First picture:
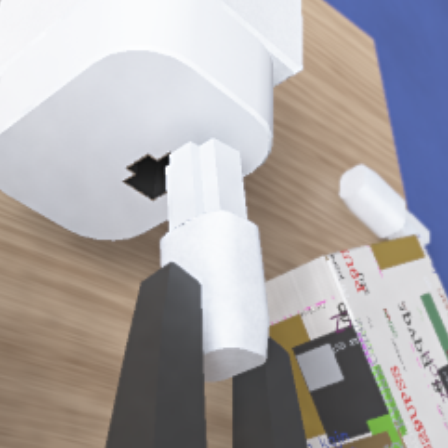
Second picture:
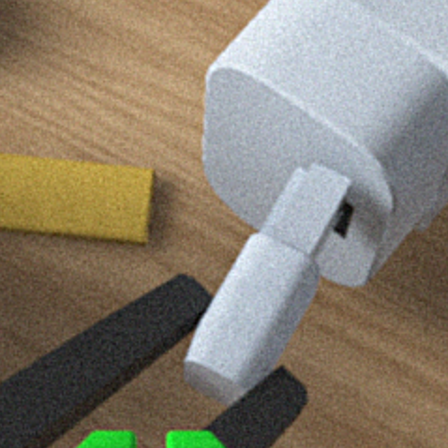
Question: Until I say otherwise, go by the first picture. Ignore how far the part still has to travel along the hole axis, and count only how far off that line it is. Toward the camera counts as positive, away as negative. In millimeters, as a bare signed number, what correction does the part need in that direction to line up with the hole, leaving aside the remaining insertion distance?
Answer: -8.9

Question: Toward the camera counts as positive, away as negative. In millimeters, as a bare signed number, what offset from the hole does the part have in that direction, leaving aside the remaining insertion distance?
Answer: 8.9

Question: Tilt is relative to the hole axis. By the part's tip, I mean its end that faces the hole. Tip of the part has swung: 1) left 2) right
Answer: 1

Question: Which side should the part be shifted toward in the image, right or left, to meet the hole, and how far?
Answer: Left, 7.0 mm

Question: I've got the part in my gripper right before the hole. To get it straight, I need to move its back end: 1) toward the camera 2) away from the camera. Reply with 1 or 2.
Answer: 1

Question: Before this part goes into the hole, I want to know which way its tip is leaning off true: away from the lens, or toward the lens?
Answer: Toward the lens

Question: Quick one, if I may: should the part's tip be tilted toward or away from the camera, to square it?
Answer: Away
